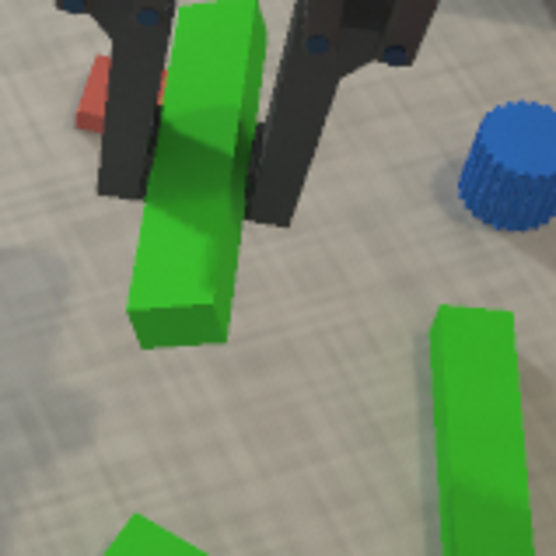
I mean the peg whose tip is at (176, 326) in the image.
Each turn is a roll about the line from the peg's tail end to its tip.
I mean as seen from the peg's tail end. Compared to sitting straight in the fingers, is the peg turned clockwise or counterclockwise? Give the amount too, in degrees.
clockwise, 23 degrees

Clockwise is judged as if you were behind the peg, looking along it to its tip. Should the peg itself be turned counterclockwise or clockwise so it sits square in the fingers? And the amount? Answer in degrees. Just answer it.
counterclockwise, 23 degrees
